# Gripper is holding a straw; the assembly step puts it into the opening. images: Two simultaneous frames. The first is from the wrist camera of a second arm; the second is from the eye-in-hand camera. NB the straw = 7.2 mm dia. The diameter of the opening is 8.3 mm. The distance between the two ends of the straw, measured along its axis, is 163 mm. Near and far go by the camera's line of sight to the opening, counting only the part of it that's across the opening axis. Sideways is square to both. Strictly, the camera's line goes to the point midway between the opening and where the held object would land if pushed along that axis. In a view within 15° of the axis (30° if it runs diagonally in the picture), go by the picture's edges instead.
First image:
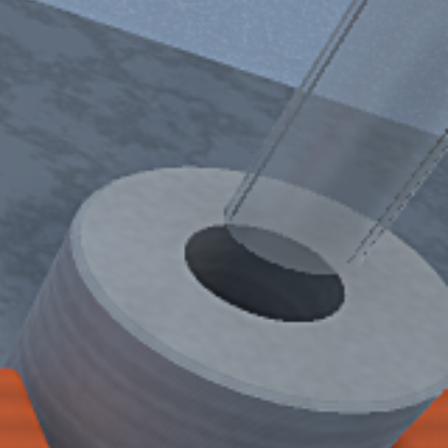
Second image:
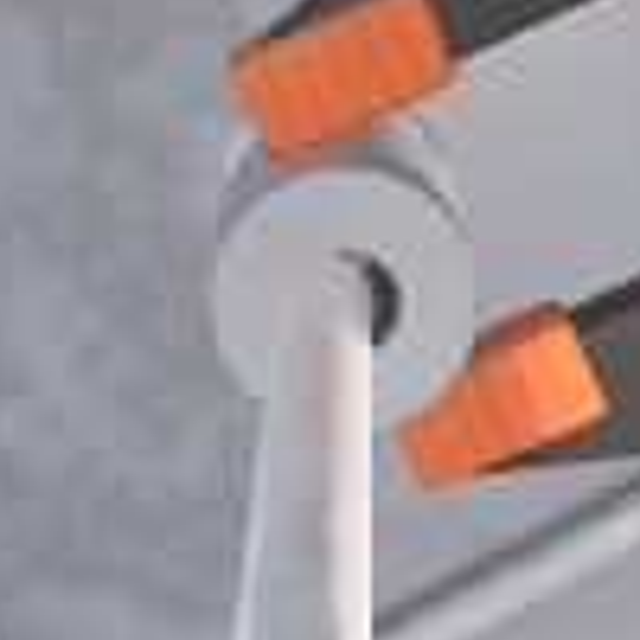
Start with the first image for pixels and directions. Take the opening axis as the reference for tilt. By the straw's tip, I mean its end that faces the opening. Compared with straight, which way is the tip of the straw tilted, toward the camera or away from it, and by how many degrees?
Toward the camera, 2°

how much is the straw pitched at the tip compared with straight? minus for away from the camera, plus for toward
+2°

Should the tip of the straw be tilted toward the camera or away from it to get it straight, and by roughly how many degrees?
Away from the camera, 2°

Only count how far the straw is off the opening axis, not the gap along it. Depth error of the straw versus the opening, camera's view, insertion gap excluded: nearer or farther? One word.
farther

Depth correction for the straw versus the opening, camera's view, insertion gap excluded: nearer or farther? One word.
nearer
